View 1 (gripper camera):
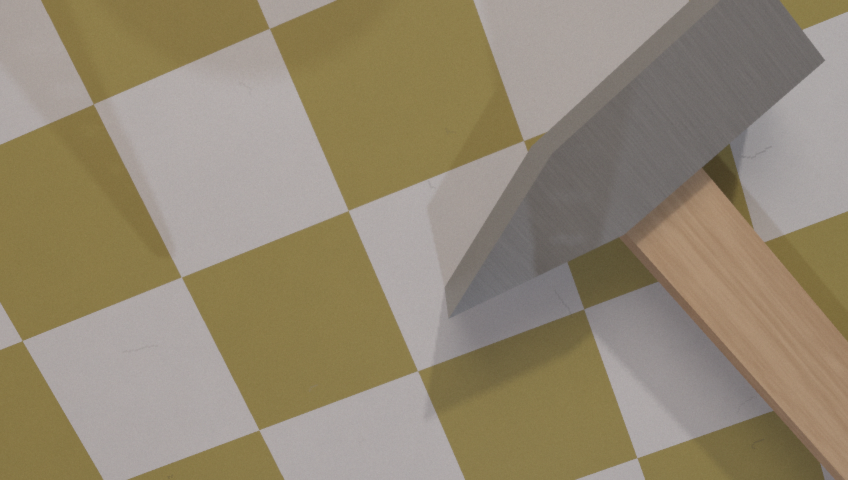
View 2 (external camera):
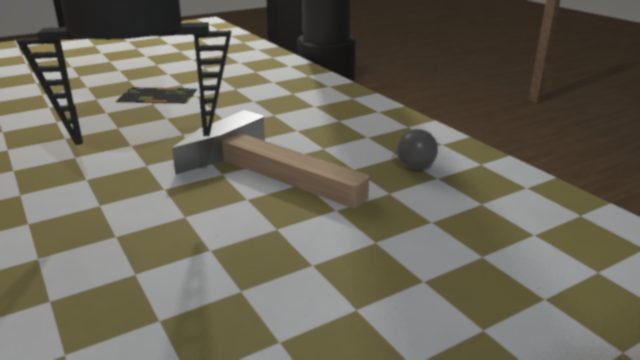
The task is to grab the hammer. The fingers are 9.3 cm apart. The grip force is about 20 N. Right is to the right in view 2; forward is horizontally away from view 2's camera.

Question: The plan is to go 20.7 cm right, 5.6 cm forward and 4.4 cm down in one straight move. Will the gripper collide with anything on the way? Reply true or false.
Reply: true
